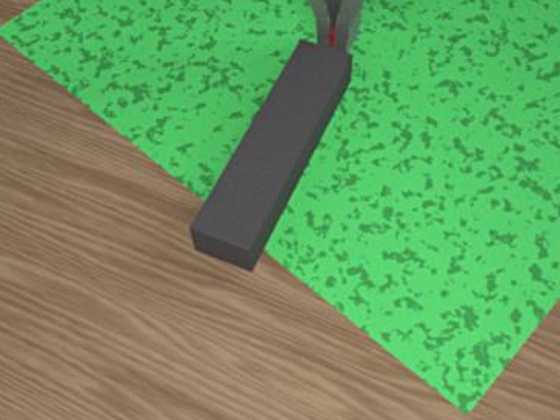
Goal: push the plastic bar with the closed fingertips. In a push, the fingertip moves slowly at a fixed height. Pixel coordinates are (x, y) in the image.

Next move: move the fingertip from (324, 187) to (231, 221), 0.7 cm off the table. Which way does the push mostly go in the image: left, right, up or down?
left

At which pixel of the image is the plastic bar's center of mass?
(278, 147)

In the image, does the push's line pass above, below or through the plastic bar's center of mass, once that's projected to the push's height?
Below it

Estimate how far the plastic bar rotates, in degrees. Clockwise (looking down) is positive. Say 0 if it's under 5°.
20
